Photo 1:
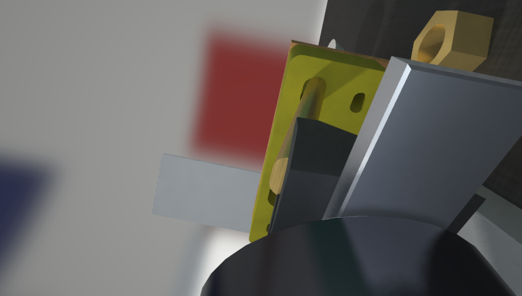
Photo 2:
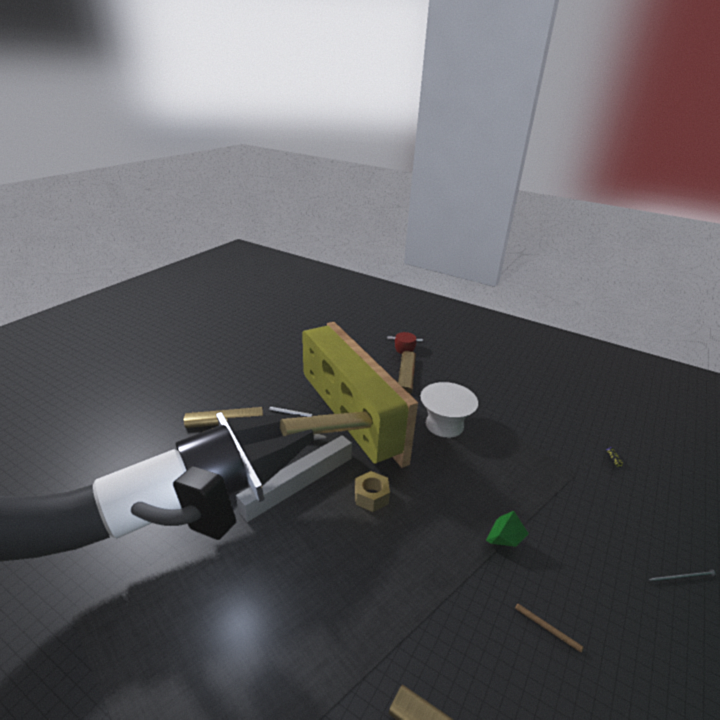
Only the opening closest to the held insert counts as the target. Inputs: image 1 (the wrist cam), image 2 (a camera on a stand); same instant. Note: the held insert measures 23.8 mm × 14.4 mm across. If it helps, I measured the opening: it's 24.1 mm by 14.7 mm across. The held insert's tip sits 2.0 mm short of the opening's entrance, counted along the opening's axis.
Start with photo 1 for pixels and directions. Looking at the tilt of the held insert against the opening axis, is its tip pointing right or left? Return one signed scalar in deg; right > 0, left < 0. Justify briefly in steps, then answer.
Tip at [315, 91]
30 mm back along its center line: [309, 108]
If it were straight, that would be at [318, 107]
The difference has a component of 9.2 px left
At about 1.53 px/mm, that's 9.2 / 1.53 = 6.0 mm
Its tail end leans asin(6.0 / 30) = 12° that way, so its tip points right
Answer: 12

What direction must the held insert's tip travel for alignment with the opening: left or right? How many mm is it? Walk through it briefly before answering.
Tip at [315, 91], opening at [311, 93]
Gap along the axis ≈ 2.0 mm
Pushed straight in, it lands at [314, 90]
Its miss has a component of 3.9 px right
Scale that way ≈ 1.32 px/mm
Offset = 3.9 / 1.32 = 3.0 mm
Answer: Left, 3.0 mm
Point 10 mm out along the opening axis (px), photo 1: [312, 98]
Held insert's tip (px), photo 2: [367, 419]
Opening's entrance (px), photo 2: [367, 416]
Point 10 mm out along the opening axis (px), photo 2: [360, 419]
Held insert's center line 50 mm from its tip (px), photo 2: [328, 423]
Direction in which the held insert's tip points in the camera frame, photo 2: [0.88, -0.03, 0.47]
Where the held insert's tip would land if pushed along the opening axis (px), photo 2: [368, 419]
